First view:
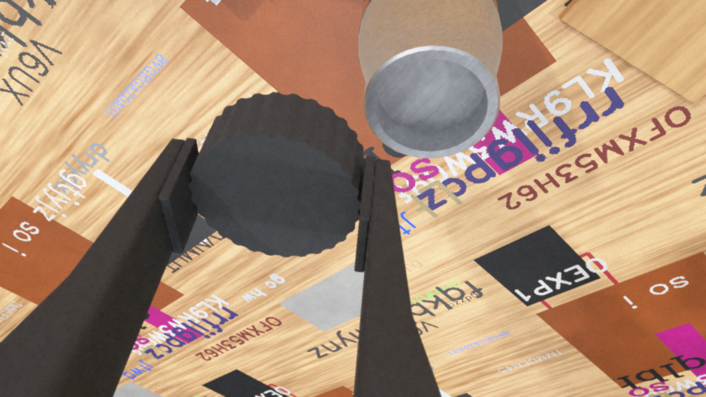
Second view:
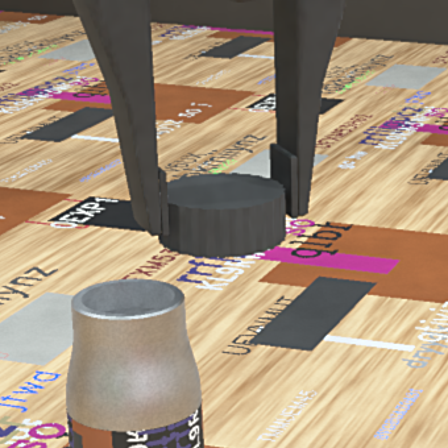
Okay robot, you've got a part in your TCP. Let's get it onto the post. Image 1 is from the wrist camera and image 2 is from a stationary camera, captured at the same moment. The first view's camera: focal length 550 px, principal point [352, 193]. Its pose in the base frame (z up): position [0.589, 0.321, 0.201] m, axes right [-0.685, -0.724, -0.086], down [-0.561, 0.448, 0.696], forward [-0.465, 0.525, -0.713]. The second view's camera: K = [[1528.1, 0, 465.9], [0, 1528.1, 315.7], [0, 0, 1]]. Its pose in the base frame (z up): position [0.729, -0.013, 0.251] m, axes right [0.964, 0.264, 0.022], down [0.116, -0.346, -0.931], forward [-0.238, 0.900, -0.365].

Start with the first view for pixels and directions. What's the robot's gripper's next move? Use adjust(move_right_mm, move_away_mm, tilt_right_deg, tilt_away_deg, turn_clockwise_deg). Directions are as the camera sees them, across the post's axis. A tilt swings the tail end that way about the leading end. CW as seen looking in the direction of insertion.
adjust(33.4, -13.0, 0, 0, 0)
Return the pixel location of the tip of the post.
[430, 108]
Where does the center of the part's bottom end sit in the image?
[286, 159]
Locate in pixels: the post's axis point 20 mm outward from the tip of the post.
[432, 162]
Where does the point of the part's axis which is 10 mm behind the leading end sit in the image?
[279, 187]
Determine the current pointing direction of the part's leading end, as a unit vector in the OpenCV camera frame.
[0.09, -0.70, 0.71]
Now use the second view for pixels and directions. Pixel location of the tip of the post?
[128, 297]
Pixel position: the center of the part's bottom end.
[222, 237]
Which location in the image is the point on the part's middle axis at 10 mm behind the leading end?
[221, 206]
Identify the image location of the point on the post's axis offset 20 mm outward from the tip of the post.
[124, 232]
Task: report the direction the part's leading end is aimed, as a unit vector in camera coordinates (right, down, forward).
[-0.02, 0.93, 0.36]
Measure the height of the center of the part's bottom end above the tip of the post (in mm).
10.3
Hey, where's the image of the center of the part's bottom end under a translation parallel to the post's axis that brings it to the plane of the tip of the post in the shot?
[223, 268]
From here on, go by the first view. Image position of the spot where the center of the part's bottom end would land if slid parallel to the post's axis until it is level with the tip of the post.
[293, 133]
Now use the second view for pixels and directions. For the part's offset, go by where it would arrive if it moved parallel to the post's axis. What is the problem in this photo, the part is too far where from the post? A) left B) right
B
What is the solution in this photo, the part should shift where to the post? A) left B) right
A
